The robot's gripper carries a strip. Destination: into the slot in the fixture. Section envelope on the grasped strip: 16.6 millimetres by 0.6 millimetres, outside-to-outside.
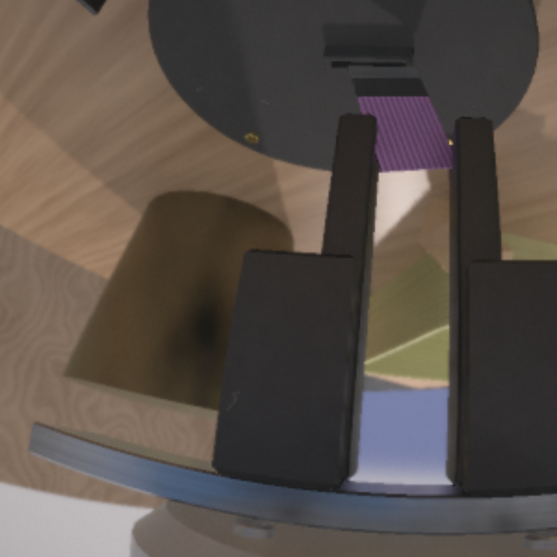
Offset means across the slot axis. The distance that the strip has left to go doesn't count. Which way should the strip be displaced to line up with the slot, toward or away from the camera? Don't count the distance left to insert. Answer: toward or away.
away

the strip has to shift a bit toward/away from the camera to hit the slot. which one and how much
away, 2.4 mm

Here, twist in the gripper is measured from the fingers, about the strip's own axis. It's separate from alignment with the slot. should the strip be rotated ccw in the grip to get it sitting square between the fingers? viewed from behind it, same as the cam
yes

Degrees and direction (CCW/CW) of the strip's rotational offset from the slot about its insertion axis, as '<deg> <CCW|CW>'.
16 CW

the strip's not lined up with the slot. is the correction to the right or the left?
to the left

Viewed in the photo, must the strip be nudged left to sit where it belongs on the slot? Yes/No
Yes

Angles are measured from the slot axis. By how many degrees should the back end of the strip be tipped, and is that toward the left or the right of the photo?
18°, toward the left.

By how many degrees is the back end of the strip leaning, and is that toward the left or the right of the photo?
18°, toward the right.

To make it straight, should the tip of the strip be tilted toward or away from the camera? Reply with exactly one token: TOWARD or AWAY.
TOWARD

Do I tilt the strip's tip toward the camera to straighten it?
Yes.
